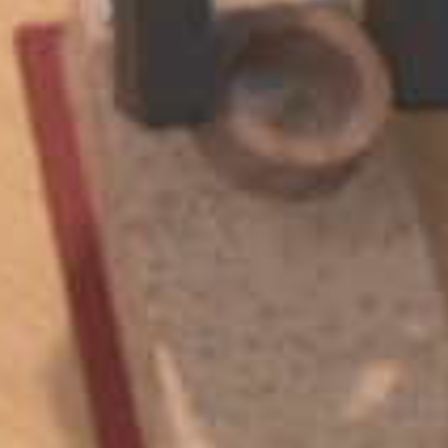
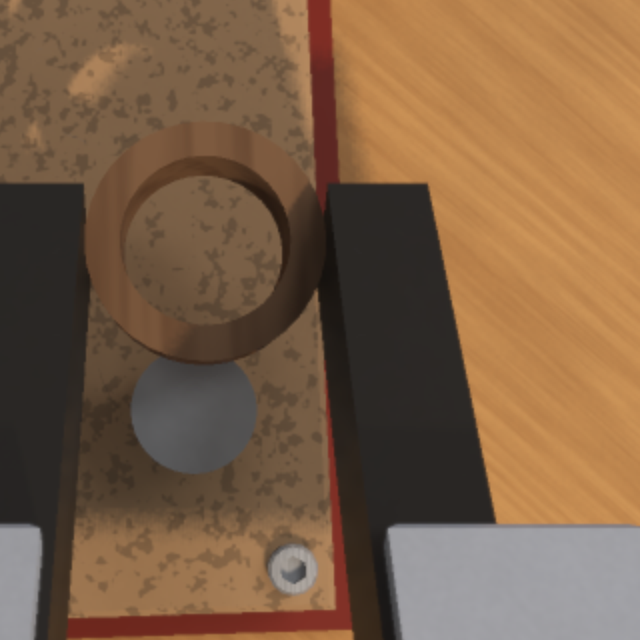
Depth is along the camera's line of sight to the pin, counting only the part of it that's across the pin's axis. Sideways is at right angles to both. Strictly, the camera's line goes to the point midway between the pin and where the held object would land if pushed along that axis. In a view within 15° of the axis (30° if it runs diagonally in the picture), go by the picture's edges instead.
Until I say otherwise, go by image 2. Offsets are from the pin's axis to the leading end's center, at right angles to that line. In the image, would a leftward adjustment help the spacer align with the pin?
Yes
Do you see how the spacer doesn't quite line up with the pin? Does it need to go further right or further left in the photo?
It needs to go further left.
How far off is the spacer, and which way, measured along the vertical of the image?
17.4 mm toward the top
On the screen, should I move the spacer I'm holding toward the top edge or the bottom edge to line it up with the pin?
bottom
